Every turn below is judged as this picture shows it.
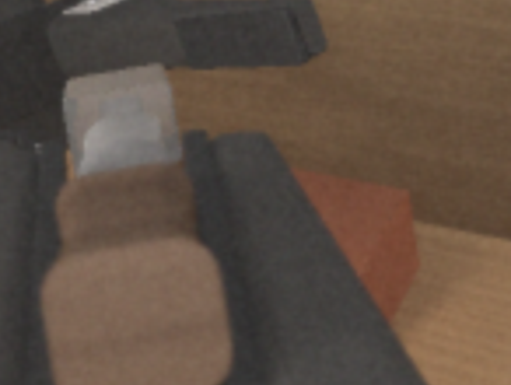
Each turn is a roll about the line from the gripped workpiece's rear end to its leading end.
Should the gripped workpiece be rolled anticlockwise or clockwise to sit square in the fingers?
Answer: clockwise
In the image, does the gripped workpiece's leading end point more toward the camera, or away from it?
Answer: away
